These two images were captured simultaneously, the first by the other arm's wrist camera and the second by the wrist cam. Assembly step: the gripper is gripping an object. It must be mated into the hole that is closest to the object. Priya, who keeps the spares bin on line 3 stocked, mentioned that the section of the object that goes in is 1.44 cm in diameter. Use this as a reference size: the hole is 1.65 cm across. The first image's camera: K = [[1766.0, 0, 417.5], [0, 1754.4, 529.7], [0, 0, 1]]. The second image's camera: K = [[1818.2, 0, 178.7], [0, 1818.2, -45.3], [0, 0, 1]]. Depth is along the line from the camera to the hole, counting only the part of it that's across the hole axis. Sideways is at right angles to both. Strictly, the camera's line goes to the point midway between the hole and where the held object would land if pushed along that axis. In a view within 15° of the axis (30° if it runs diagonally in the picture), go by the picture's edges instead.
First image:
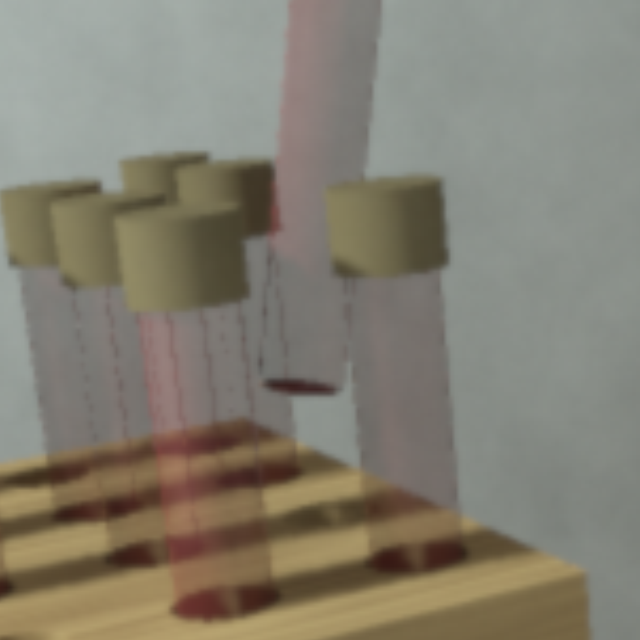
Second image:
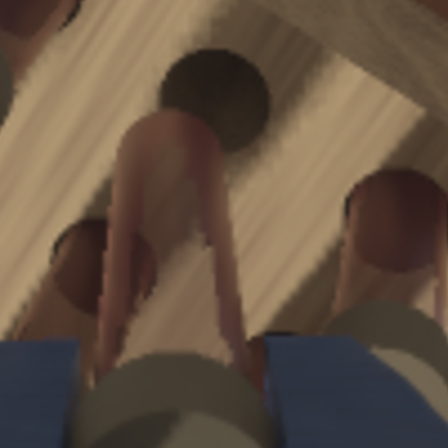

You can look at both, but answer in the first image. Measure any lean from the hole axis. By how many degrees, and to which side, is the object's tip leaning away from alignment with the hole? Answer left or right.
10.9 degrees, left
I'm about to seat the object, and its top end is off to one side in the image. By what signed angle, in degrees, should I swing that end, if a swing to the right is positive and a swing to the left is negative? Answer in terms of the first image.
-10.9°
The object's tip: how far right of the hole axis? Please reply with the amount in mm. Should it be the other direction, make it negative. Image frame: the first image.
-3
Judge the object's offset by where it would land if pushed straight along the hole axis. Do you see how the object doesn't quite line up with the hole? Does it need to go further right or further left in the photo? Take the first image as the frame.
It needs to go further right.
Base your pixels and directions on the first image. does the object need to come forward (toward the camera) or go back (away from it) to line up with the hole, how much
forward, 1 mm
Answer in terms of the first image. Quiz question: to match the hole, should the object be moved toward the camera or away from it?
Toward it
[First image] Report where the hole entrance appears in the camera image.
x=331, y=513
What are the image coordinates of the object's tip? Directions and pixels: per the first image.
x=300, y=387
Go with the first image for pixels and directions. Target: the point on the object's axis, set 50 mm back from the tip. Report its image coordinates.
x=328, y=82
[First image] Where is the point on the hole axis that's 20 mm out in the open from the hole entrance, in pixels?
x=319, y=399
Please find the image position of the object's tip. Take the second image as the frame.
x=169, y=160
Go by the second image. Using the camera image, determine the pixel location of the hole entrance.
x=214, y=102
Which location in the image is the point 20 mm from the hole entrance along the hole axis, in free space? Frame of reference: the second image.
x=194, y=151
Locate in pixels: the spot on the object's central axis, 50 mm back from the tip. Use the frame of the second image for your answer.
x=171, y=284
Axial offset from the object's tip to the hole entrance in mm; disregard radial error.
22 mm
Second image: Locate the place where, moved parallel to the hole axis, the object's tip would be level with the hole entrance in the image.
x=193, y=106
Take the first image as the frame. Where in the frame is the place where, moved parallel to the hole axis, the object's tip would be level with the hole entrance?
x=314, y=513
